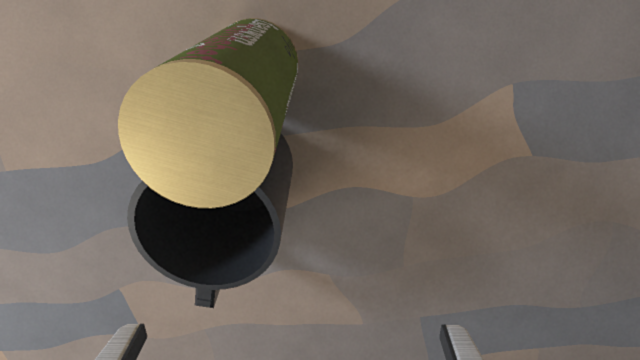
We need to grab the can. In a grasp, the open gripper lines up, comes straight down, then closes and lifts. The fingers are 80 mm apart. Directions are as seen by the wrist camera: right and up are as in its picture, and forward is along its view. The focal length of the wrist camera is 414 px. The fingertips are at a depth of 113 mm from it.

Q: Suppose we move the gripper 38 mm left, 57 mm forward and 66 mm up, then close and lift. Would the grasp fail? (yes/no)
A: no

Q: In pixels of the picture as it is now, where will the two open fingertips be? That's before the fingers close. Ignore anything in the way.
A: [111, 119] and [305, 118]
